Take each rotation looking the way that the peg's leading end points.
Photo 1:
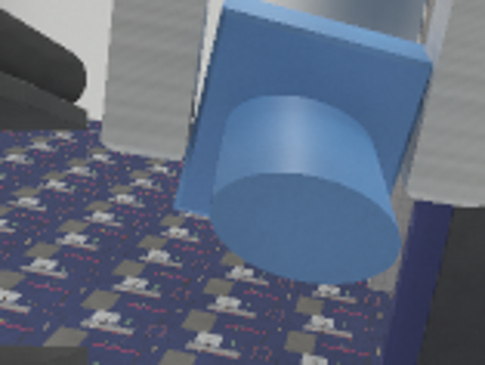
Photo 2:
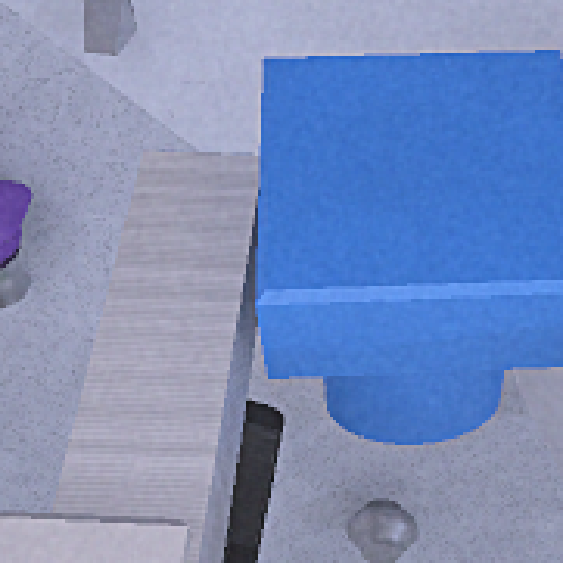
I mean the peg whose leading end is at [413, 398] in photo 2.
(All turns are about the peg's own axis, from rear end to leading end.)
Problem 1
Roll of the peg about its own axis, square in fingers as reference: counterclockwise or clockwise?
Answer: Counterclockwise
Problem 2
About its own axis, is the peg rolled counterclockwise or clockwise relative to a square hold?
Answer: Counterclockwise
